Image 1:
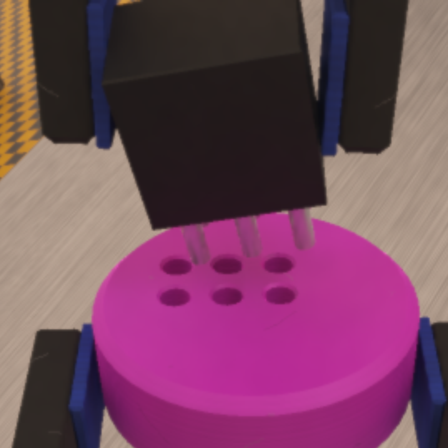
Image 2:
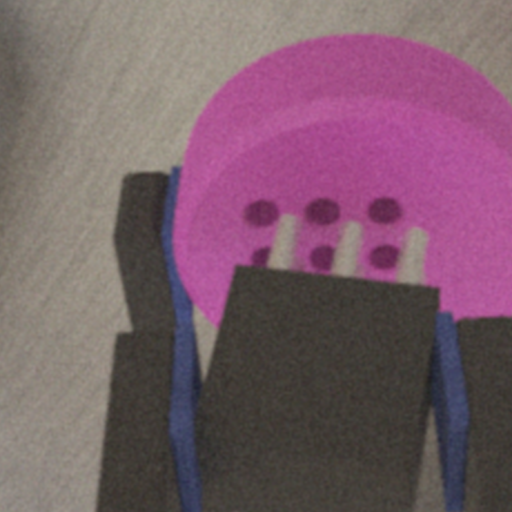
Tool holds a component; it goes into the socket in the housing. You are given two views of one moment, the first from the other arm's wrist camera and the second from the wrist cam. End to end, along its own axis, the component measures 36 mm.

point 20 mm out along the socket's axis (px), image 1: (223, 163)
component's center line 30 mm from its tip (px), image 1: (210, 65)
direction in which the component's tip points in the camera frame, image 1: [0.17, 0.59, 0.79]
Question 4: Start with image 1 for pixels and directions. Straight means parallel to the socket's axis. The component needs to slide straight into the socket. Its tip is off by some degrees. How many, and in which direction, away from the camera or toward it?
10 degrees, away from the camera.
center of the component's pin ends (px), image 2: (353, 249)
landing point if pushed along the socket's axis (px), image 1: (252, 265)
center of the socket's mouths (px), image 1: (227, 278)
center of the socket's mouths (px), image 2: (324, 238)
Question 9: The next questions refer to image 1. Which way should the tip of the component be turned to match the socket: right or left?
Left
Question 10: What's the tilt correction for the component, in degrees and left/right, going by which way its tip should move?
10° left
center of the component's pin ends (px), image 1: (252, 231)
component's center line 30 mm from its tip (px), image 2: (312, 448)
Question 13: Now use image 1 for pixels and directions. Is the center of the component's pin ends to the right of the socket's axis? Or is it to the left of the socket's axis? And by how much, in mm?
right, 4.0 mm
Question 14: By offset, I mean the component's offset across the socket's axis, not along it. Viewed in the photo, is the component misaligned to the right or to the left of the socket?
Right
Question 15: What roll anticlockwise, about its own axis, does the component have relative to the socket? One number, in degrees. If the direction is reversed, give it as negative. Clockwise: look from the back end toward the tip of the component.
-1
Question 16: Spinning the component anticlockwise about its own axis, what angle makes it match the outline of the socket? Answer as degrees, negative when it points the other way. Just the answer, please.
1
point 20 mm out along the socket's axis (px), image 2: (322, 343)
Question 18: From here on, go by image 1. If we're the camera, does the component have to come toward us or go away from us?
toward us
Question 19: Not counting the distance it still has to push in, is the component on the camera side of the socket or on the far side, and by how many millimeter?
On the far side, 3.3 mm.
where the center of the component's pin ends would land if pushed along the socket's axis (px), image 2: (353, 218)
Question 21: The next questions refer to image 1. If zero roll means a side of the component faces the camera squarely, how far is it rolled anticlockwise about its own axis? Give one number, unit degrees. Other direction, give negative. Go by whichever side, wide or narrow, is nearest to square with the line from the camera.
-9
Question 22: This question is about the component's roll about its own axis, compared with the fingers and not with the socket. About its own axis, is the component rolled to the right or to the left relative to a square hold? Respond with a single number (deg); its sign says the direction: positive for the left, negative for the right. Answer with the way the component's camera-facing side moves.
-1
